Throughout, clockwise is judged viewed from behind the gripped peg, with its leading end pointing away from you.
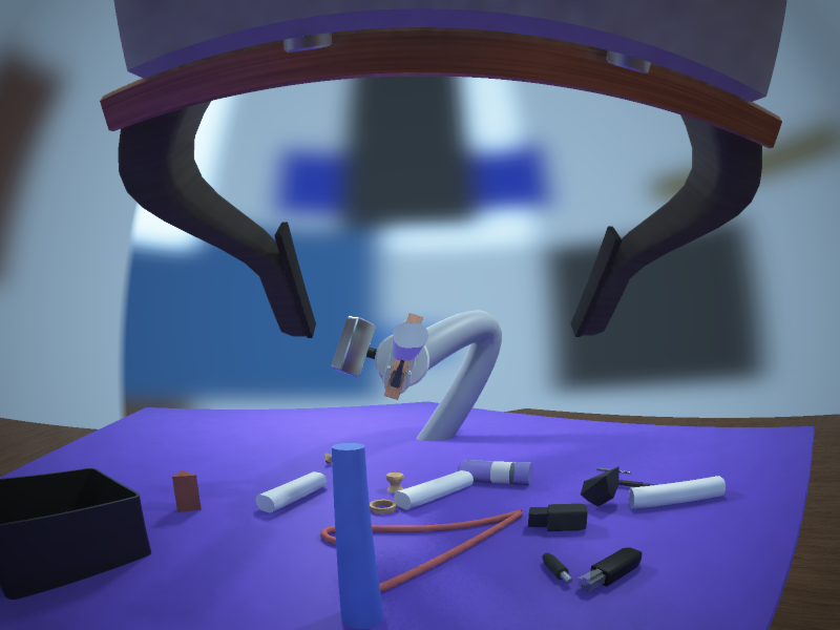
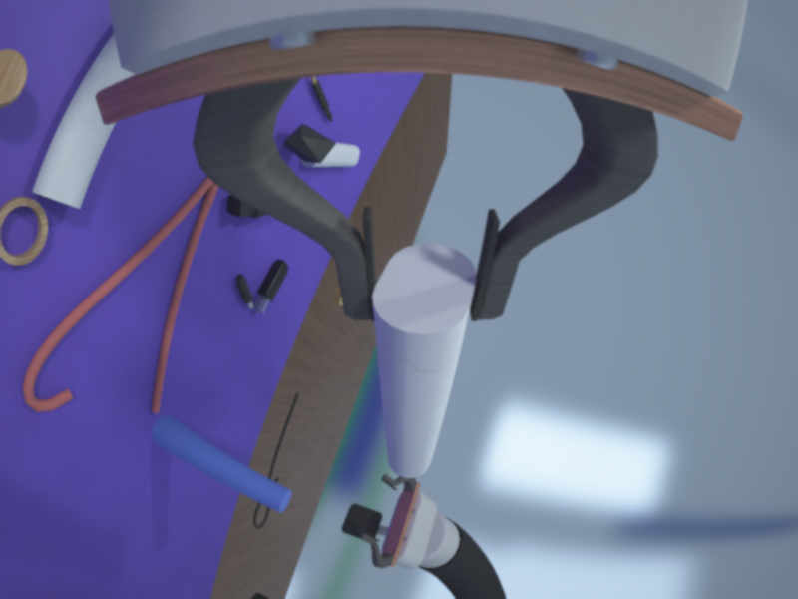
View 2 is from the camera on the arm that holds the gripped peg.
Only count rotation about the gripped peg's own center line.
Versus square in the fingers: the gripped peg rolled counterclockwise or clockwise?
Clockwise

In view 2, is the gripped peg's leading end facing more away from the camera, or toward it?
Away

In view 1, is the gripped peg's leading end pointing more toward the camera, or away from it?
Toward
